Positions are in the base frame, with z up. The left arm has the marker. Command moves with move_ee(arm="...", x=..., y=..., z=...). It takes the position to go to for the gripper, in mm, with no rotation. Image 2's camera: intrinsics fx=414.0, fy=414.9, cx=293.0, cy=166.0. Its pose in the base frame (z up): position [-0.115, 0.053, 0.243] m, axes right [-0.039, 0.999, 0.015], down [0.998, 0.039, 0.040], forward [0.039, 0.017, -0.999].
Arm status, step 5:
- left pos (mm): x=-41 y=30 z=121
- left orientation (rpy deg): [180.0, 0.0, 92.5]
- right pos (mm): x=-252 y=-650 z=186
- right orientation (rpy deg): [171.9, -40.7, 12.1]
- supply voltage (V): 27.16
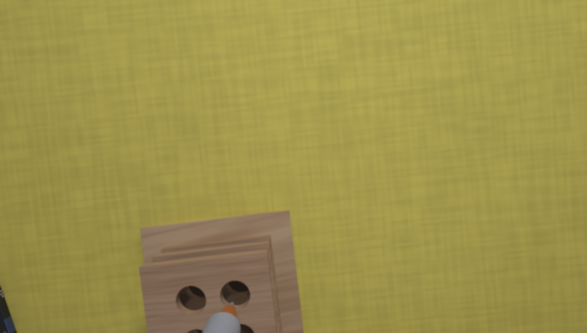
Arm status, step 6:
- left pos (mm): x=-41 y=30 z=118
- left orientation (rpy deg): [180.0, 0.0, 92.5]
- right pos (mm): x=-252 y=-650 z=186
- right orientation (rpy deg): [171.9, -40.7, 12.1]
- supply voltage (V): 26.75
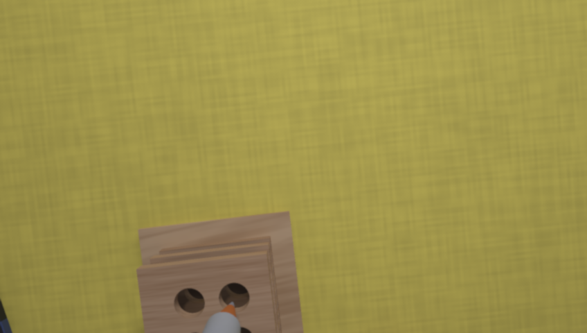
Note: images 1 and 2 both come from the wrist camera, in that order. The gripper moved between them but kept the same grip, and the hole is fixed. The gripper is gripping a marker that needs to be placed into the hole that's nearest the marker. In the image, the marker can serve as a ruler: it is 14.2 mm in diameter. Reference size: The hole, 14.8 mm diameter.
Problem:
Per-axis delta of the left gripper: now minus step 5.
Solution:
x=0 y=0 z=-3

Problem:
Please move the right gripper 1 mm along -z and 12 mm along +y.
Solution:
move_ee(arm="right", x=-252, y=-638, z=185)

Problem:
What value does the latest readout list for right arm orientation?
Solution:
[171.9, -40.7, 12.1]
